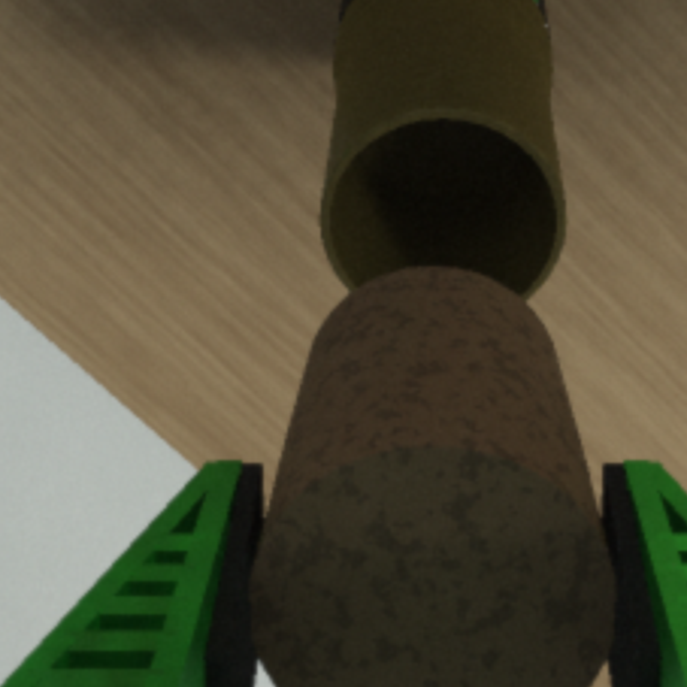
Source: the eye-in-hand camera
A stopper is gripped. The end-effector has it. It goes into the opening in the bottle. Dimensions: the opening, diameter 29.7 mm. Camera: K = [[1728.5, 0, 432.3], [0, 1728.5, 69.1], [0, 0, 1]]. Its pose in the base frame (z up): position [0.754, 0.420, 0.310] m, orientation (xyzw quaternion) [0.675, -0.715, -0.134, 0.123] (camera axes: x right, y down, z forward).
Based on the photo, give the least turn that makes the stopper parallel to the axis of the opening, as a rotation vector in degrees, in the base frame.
[0, -3, 0]
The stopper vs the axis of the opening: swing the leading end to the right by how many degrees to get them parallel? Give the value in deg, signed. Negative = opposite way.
0
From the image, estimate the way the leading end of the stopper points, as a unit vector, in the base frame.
[-0.05, 0.01, -1.00]
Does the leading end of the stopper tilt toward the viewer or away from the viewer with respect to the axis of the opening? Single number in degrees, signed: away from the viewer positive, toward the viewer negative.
3
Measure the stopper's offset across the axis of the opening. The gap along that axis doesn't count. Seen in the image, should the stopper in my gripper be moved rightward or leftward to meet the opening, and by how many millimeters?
Rightward, 1.1 mm
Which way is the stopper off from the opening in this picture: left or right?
left
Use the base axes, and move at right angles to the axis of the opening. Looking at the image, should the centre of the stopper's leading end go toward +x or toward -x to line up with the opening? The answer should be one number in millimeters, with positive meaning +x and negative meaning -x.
-3.9
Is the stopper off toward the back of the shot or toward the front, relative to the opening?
Toward the front
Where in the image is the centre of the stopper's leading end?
(432, 382)
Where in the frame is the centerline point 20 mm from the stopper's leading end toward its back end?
(432, 484)
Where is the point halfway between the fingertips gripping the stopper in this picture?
(432, 531)
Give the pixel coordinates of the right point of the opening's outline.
(556, 224)
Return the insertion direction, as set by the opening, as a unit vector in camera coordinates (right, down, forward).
[0.01, -0.36, 0.93]
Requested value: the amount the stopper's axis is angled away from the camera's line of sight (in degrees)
28°
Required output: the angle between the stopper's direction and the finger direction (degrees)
0°
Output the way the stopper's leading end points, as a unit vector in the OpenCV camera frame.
[0.00, -0.31, 0.95]
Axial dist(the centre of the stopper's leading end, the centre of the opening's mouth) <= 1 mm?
no
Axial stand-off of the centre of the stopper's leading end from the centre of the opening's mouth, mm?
45.7 mm
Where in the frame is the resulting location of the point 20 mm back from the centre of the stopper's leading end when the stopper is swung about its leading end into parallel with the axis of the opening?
(431, 494)
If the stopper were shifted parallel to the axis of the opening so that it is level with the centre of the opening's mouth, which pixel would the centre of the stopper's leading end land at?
(434, 196)
